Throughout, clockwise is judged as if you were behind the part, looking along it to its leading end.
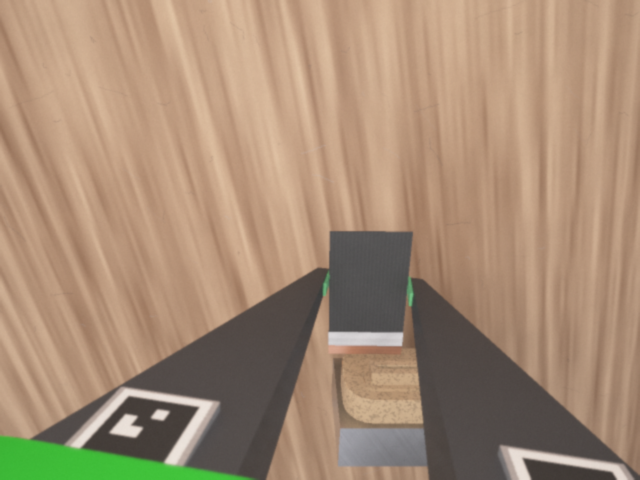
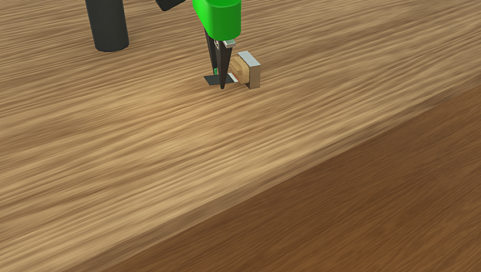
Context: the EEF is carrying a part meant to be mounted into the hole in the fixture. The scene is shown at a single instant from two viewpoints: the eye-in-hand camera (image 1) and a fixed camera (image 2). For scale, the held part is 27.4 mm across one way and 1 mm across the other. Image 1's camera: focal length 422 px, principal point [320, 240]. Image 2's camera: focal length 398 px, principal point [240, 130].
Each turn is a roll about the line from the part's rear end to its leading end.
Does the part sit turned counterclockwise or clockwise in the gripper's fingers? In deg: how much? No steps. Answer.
7.6° counterclockwise
